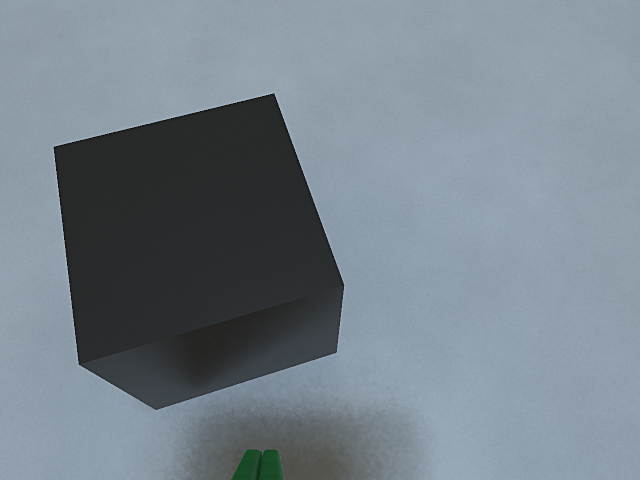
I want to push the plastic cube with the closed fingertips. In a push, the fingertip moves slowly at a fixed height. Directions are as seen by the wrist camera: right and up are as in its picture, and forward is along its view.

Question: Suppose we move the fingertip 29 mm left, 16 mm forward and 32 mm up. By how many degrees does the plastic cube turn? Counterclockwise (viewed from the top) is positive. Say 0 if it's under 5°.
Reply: -22

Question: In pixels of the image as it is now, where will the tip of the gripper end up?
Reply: [135, 284]
